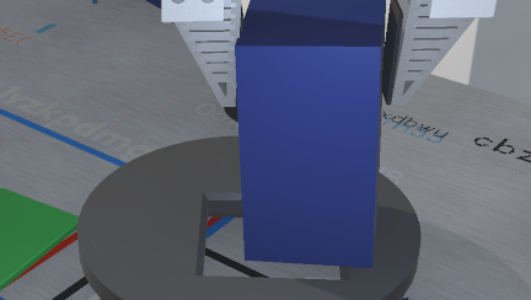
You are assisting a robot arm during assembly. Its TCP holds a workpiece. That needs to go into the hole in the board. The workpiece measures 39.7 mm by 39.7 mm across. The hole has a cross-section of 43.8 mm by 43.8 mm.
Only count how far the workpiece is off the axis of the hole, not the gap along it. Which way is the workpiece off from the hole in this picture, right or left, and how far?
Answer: Right, 13 mm
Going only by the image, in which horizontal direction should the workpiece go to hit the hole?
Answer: Leftward
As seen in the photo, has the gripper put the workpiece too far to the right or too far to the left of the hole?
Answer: It has put it too far to the right.
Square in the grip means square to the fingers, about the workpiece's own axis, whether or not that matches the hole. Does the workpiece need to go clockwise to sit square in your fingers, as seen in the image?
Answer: No
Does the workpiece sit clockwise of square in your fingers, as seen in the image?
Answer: Yes
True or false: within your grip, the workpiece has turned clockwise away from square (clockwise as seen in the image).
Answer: True
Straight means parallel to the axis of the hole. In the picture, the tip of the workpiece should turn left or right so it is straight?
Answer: left
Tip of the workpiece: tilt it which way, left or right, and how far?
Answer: 3.1° to the left
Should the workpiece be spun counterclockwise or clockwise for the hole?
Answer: Counterclockwise
